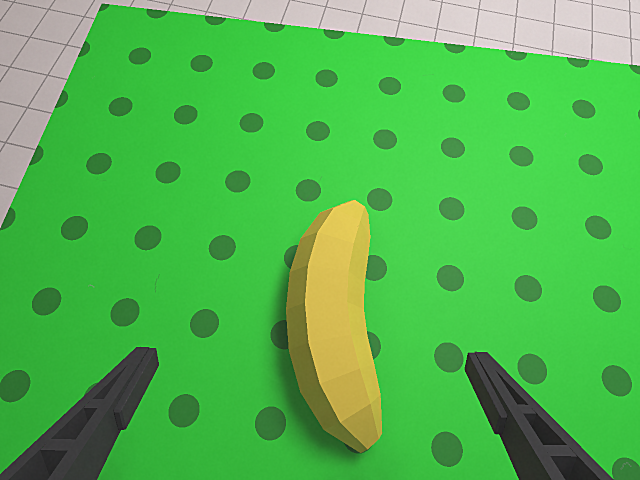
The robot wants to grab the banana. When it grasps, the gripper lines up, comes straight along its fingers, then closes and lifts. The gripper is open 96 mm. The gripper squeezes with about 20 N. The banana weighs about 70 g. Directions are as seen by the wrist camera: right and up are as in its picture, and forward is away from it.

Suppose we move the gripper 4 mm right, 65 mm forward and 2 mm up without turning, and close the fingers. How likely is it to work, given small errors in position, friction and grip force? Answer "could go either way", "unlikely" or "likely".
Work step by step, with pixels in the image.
Open fingertips: (220, 313) and (424, 317)
Their height above the table: 10 mm
Way in: clear.
The fingers overlap it by 32 mm from their tips.
Width at the pads: 36 mm
Once gripped, the pads press on it about 5° from head-on.
Weight: about 70 g
Center of mass: (333, 309)
The pads can hold that.
Answer: likely

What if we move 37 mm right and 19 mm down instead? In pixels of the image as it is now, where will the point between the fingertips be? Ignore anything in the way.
(430, 418)

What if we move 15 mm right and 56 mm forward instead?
(347, 322)
